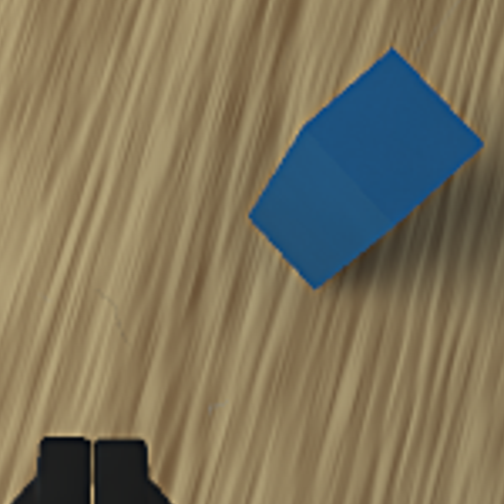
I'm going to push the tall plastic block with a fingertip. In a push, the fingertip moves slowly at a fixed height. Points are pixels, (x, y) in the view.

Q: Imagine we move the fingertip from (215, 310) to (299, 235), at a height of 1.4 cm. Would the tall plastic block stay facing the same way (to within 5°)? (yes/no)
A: yes
